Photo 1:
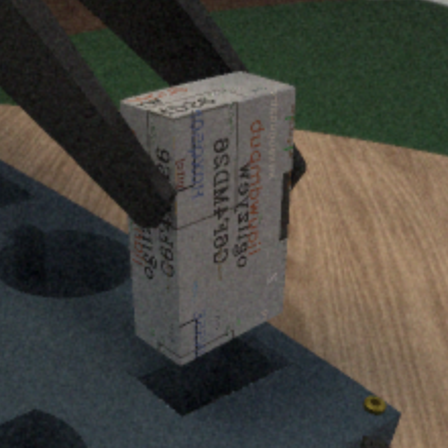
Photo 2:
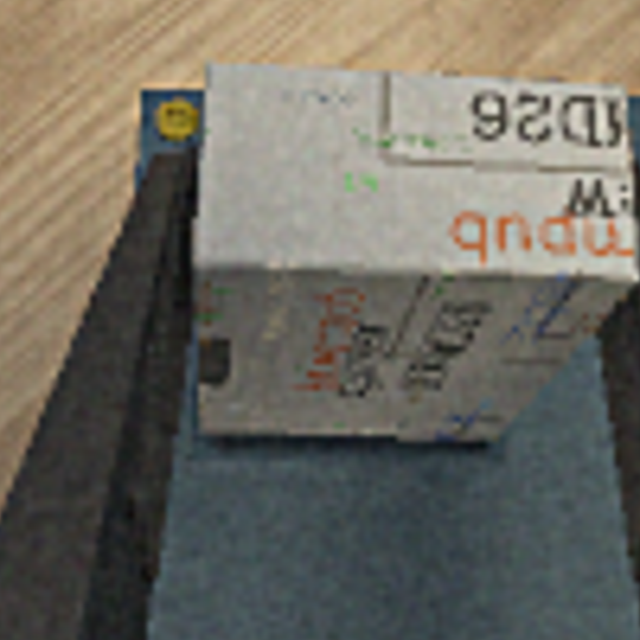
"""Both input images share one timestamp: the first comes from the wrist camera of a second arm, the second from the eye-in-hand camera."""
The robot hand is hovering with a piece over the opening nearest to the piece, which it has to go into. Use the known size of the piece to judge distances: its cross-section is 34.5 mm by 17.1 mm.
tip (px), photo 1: [210, 324]
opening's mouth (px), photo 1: [211, 367]
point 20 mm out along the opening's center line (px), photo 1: [220, 301]
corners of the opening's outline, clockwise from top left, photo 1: [136, 372], [236, 330], [283, 362], [182, 410]
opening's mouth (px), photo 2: [349, 377]
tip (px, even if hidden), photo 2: [350, 365]
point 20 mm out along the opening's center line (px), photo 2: [348, 325]
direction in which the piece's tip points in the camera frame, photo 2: [-0.11, 0.37, 0.92]
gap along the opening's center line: 12 mm
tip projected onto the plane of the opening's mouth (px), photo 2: [350, 394]
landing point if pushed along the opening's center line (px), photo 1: [205, 362]
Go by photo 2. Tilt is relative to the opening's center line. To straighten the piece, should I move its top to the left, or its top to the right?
Top to the left
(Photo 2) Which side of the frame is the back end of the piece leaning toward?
Right
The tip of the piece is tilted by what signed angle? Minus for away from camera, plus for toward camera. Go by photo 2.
-3°
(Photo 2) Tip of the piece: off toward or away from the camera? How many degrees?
Away, 3°
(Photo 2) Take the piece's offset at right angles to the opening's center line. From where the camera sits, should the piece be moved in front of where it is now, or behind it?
behind
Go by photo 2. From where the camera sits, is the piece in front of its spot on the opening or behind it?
in front
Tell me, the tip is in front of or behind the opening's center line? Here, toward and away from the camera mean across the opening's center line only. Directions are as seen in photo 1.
behind
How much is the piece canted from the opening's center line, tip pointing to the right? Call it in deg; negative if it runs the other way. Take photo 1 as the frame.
6
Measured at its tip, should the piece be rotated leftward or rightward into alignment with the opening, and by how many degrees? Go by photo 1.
Leftward, 6°
